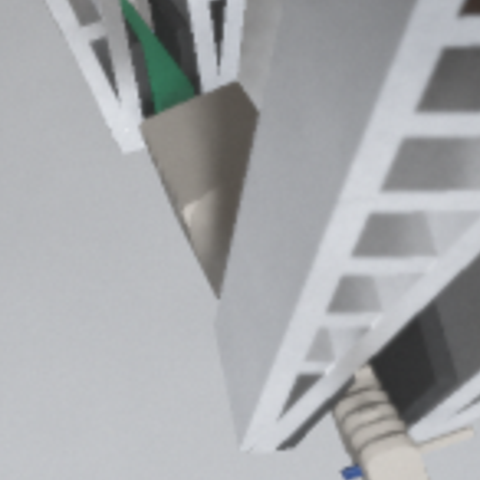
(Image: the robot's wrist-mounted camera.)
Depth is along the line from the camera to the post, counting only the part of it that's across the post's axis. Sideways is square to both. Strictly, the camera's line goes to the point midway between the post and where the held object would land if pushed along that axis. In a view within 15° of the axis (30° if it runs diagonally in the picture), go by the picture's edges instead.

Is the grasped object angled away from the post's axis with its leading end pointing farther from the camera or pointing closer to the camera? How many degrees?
closer, 1.3°
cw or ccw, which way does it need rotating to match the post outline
cw
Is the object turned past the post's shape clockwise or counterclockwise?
counterclockwise
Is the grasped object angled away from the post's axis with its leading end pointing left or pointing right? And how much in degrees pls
right, 2.4°
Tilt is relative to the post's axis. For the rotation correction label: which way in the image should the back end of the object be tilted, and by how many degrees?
Right, 2.4°
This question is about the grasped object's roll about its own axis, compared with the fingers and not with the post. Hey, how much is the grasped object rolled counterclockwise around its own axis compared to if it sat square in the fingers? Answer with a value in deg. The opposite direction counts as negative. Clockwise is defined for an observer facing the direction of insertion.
28.1
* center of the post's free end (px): (181, 116)
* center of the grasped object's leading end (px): (206, 152)
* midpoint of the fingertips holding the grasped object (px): (313, 386)
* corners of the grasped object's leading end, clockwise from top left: (136, 122), (237, 77), (275, 181), (177, 221)
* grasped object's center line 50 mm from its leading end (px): (330, 364)
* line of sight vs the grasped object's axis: 33.8°
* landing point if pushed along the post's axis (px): (181, 116)
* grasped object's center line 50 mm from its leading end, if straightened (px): (344, 348)
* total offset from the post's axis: 0.1 mm
